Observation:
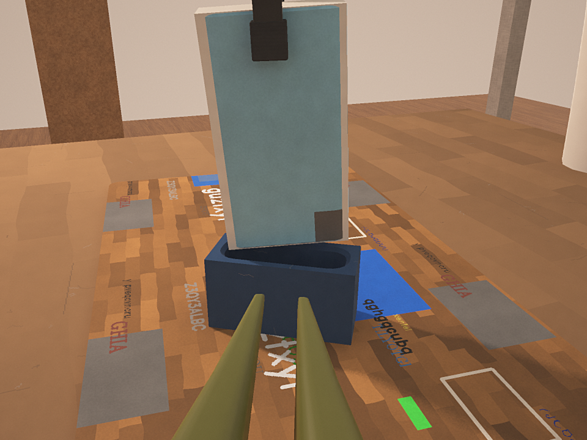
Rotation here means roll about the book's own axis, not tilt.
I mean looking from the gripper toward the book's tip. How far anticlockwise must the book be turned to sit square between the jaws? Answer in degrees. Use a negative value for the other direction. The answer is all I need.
-4
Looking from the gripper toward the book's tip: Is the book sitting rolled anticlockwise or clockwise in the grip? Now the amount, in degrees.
4 deg anticlockwise
